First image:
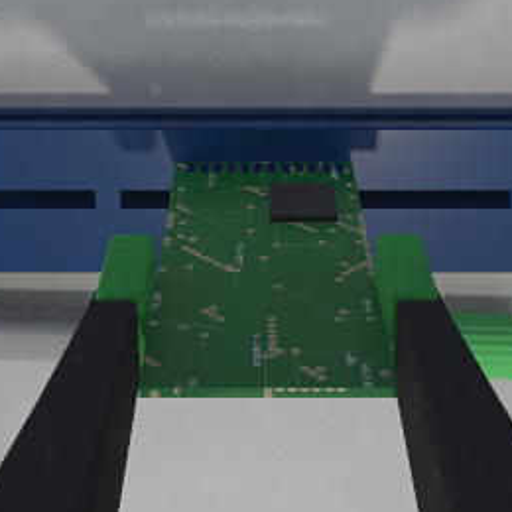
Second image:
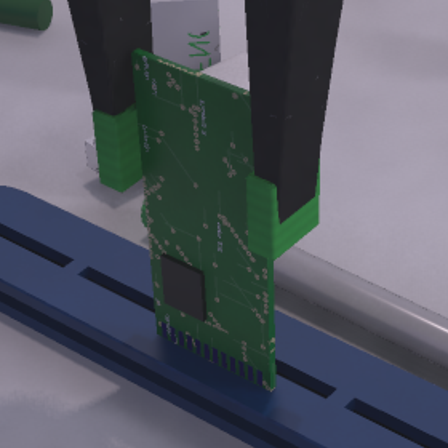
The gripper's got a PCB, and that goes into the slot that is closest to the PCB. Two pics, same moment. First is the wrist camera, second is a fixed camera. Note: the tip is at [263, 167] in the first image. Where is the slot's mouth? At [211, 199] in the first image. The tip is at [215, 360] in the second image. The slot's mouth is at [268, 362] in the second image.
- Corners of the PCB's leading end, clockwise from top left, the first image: [175, 162], [351, 162], [351, 171], [176, 171]
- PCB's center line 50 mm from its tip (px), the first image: [266, 347]
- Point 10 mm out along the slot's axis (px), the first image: [209, 228]
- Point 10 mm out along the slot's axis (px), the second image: [267, 319]
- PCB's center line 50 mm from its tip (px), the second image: [201, 121]
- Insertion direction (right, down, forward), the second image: [0.08, 0.70, 0.71]
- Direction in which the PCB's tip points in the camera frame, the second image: [0.08, 0.70, 0.71]
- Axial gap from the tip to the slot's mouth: 0 mm
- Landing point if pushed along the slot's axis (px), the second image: [215, 361]
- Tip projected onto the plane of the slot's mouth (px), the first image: [263, 166]
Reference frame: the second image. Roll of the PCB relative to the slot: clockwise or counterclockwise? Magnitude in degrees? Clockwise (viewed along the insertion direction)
0.0 deg
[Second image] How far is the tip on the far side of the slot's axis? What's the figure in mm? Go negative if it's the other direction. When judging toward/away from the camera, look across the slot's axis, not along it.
1
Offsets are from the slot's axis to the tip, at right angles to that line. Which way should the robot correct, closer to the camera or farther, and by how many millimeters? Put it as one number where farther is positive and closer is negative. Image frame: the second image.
-1 mm
